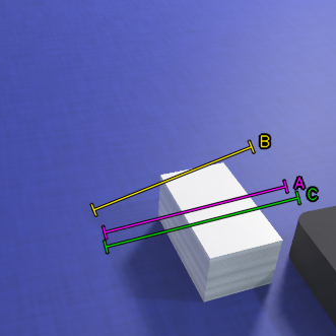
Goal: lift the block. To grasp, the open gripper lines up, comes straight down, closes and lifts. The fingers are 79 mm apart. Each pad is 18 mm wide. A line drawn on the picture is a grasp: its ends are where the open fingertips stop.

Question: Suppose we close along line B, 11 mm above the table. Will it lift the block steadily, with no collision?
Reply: No
